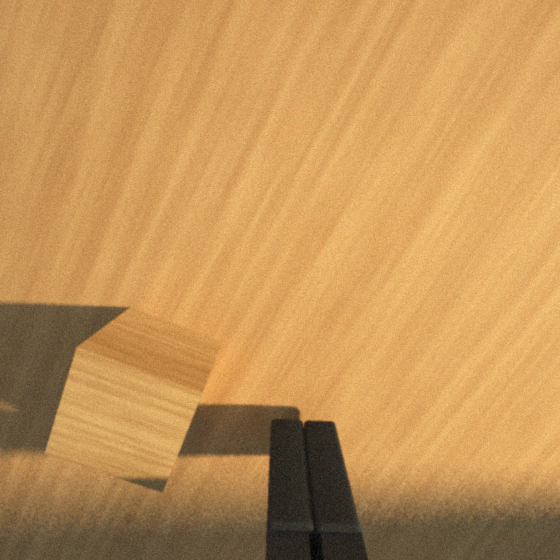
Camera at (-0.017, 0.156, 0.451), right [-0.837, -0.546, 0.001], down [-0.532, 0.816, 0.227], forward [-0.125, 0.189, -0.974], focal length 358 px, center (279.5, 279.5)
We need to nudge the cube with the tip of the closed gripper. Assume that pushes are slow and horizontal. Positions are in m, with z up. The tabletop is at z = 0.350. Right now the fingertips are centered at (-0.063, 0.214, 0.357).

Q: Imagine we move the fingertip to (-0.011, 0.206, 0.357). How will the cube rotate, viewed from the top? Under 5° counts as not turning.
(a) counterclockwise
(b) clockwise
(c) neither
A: a

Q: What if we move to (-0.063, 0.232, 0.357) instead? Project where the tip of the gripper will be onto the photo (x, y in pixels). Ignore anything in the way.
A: (269, 487)
